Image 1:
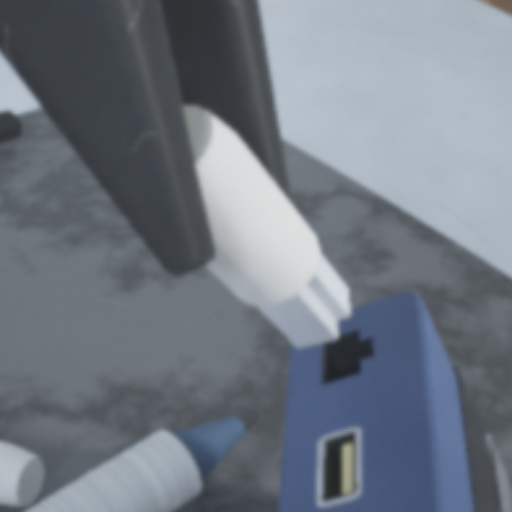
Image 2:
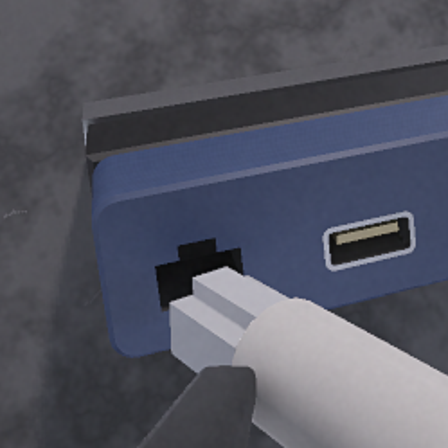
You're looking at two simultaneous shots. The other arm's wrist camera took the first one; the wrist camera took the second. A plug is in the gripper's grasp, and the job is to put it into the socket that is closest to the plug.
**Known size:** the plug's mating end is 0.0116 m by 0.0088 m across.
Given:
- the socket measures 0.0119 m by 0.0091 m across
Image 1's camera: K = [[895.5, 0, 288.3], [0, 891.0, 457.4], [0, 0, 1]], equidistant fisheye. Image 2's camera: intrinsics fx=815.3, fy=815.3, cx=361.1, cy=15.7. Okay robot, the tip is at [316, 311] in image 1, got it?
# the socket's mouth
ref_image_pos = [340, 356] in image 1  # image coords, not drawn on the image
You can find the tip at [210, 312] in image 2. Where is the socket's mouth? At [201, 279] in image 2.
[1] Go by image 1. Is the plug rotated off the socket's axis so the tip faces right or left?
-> right

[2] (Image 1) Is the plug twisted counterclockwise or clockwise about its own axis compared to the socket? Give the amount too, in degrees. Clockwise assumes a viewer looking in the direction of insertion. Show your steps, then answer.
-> Across its tip, its midline runs from [290, 318] to [342, 305]
Matched to the socket, that would run from [290, 320] to [342, 302]
So it's rolled about 6° clockwise
Answer: clockwise, 6°

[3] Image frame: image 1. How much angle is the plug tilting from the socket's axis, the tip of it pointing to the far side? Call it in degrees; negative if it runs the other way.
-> 23

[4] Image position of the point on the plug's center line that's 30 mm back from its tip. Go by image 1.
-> [225, 209]

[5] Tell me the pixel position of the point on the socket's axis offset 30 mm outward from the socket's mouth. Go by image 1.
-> [260, 206]

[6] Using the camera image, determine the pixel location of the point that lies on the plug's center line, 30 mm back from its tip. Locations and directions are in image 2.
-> [365, 414]

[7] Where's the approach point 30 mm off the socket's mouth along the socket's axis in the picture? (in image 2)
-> [234, 402]

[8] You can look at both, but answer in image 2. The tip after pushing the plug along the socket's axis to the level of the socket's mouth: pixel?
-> [201, 279]

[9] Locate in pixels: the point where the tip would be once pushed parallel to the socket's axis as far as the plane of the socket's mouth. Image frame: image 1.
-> [340, 356]
